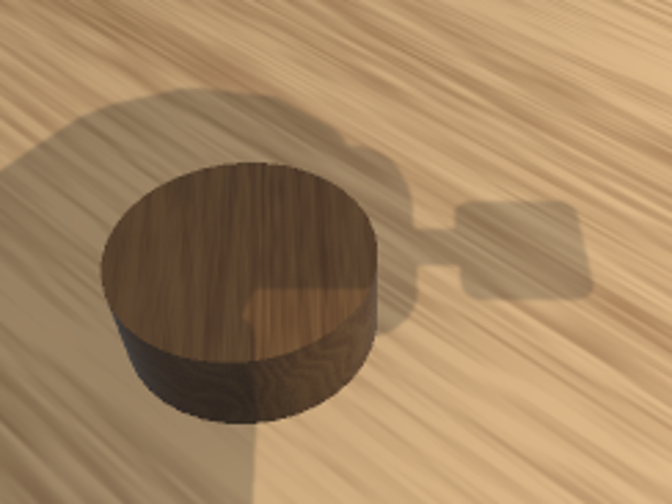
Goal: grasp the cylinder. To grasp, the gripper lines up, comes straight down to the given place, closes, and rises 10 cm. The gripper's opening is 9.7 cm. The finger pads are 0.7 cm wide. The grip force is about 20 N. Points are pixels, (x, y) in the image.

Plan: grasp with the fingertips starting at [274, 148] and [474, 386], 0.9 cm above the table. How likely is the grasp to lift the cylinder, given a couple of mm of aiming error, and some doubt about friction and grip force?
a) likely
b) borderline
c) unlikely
c
